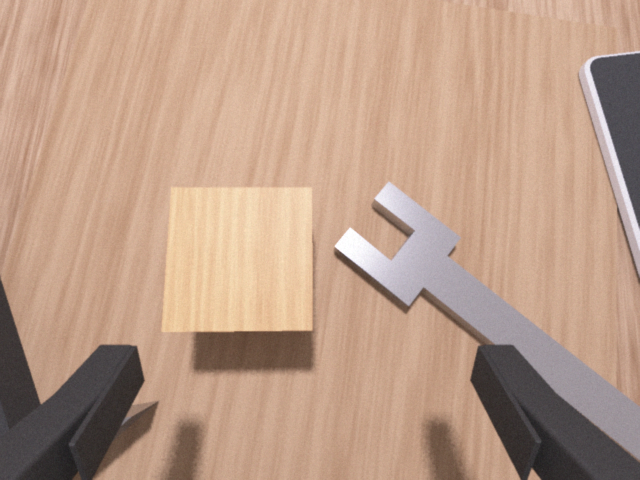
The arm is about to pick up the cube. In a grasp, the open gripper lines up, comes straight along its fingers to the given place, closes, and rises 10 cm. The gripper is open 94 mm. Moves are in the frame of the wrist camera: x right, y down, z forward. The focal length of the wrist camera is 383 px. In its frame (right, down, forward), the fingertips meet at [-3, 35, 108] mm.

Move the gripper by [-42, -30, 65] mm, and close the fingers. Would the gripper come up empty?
No
